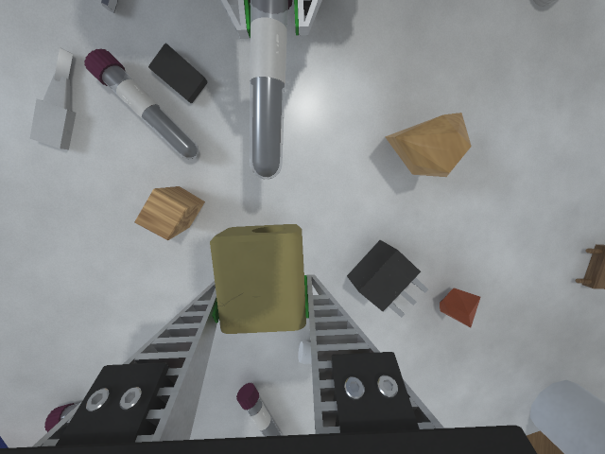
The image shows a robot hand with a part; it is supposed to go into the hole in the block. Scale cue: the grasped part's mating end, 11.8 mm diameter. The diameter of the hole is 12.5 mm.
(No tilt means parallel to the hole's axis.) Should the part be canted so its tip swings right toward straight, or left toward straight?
Right
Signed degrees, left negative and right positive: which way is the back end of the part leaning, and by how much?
+5.6°
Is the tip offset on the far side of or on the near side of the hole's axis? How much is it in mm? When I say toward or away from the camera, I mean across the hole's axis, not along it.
2.9 mm to the far side
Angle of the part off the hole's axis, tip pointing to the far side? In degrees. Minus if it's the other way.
3.7
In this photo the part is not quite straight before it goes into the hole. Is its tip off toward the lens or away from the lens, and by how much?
Away from the lens, 3.7°
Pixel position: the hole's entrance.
(268,229)
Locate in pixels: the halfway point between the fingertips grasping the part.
(273,32)
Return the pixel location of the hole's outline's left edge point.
(252,230)
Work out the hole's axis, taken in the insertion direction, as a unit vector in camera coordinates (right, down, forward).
[0.05, 0.98, 0.18]
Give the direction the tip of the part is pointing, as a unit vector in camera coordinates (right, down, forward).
[-0.06, 0.97, 0.22]
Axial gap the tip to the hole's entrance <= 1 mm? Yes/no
no
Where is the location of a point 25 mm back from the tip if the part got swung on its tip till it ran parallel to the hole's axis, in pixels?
(260,107)
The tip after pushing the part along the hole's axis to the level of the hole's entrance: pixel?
(269,228)
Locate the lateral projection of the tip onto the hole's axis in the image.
(264,178)
